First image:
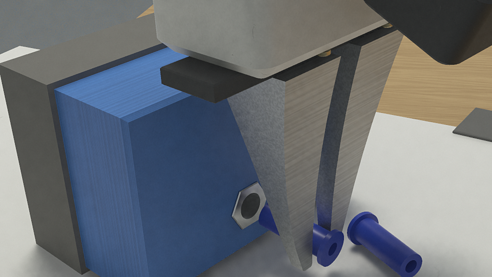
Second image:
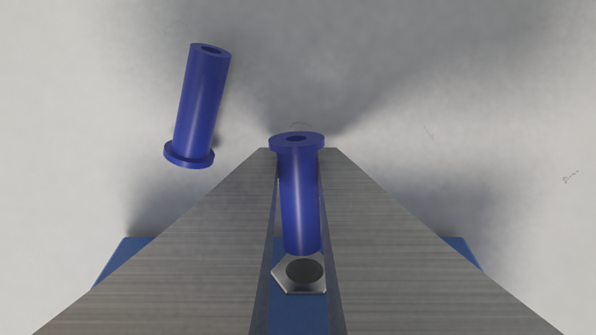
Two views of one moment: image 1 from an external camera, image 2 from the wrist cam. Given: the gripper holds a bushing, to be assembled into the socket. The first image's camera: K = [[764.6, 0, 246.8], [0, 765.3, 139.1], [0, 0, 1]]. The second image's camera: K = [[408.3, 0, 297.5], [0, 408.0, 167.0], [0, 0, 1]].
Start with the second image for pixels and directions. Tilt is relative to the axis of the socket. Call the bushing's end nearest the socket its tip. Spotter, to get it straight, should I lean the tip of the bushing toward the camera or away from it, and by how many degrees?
Away from the camera, 7°
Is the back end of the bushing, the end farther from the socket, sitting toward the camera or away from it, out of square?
Away from it
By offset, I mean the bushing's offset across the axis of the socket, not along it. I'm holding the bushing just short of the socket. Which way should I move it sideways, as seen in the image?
Right.
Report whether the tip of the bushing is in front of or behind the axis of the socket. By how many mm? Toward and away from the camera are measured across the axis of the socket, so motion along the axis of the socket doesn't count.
behind, 0.5 mm
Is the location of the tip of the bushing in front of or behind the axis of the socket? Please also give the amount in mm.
behind, 0.5 mm
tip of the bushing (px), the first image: (267, 213)
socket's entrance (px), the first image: (250, 205)
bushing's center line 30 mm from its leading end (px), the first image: (326, 245)
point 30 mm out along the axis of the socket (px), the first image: (305, 231)
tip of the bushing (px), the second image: (302, 245)
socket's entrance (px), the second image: (304, 270)
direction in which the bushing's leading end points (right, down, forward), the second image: [0.05, 0.94, 0.34]
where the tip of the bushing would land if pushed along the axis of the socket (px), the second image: (302, 269)
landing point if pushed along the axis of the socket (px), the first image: (251, 206)
